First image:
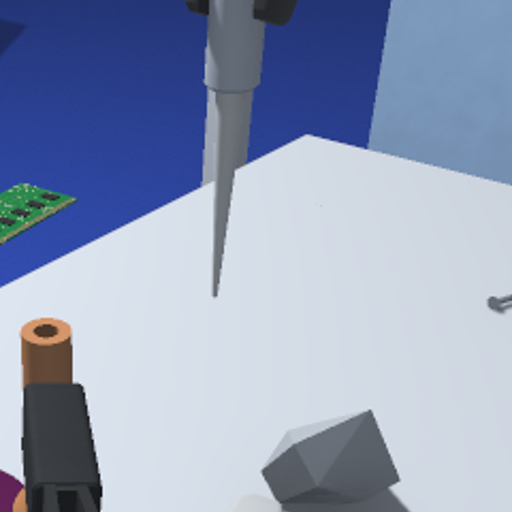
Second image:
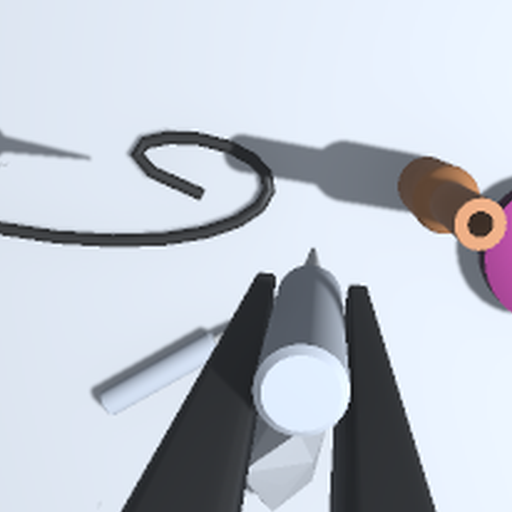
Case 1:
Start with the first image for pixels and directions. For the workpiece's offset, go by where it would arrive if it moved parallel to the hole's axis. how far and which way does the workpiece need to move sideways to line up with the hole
40.9 mm left
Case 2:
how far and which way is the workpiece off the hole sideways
40.9 mm right
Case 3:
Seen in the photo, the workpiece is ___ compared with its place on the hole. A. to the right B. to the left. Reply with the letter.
A
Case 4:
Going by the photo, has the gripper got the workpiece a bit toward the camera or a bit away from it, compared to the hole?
A bit toward the camera, 11.9 mm.
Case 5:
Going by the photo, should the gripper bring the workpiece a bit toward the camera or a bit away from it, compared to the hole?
A bit away from the camera, 11.9 mm.
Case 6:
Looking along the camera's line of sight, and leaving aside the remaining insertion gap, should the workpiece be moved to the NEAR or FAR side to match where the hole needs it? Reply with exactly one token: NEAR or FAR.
FAR
